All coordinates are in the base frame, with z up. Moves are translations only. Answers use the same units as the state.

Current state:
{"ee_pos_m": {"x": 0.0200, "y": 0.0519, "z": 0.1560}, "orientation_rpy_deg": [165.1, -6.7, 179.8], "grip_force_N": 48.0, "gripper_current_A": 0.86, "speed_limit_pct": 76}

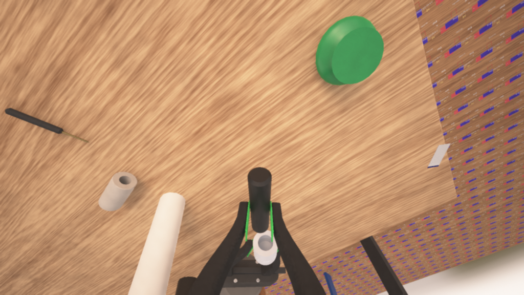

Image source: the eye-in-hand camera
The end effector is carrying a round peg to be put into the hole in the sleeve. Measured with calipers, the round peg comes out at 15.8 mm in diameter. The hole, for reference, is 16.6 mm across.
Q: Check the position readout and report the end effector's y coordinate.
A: 0.0519
